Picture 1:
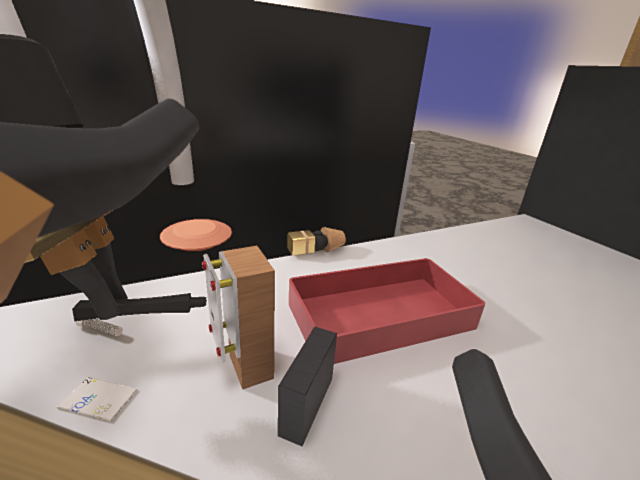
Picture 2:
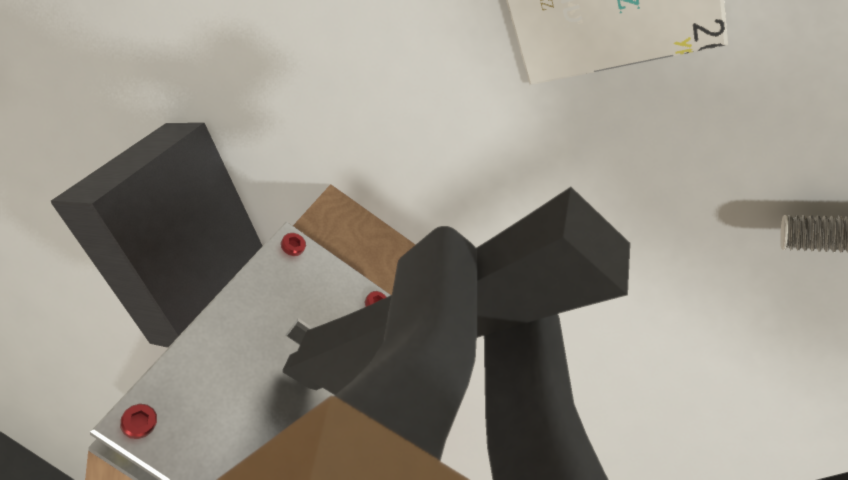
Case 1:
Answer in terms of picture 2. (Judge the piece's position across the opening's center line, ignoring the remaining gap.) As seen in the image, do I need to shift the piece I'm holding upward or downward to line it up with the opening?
upward

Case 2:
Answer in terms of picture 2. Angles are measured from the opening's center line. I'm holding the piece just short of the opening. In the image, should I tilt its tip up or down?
Down

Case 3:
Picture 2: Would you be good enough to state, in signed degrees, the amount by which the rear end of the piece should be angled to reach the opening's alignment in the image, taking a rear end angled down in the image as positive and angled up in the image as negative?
-7°

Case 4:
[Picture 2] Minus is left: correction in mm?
2.3 mm

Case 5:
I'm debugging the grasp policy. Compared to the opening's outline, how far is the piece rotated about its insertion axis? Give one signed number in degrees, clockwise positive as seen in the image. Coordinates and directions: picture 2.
-10°

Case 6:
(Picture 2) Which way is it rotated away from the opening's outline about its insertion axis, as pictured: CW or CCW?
CCW

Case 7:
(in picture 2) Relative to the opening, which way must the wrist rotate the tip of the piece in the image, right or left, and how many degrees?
Right, 13 degrees

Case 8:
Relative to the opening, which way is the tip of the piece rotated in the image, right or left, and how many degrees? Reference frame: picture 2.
Left, 13 degrees
